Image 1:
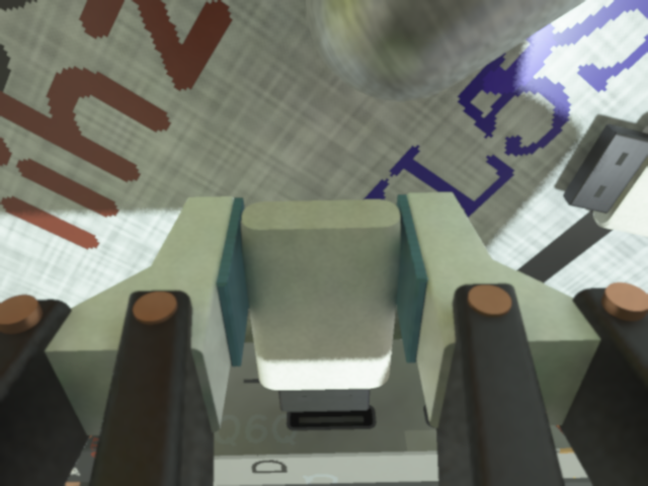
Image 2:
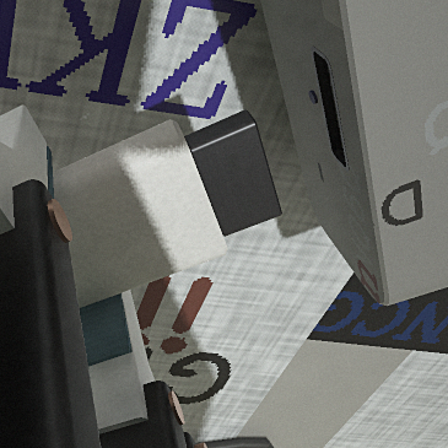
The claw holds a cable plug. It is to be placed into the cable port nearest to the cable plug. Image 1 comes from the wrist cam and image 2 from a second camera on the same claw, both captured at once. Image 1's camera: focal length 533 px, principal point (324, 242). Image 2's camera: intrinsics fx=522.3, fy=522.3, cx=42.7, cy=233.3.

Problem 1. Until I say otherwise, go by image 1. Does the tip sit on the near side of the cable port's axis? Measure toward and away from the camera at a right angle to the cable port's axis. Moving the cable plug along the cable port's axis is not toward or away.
yes
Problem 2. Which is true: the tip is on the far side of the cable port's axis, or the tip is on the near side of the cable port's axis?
near side
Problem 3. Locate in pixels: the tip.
(324, 402)
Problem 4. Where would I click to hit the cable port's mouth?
(331, 417)
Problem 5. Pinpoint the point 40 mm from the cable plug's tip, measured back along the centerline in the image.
(321, 234)
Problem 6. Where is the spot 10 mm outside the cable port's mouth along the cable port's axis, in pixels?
(330, 387)
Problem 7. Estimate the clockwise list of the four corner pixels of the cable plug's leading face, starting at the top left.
(281, 394), (367, 392), (369, 410), (280, 412)
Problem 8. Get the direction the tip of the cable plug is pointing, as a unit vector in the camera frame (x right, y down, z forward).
[0.01, 0.79, 0.62]
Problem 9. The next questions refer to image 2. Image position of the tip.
(265, 164)
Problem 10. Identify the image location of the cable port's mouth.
(330, 111)
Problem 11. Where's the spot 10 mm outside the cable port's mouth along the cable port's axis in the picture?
(256, 142)
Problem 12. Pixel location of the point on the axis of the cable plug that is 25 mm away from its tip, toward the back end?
(96, 232)
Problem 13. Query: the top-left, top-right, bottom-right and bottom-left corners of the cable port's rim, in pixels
(312, 49), (328, 61), (347, 169), (332, 153)
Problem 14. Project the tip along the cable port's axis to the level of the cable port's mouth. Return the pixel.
(344, 132)
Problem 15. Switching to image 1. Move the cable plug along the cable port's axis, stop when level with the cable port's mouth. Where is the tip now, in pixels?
(325, 433)
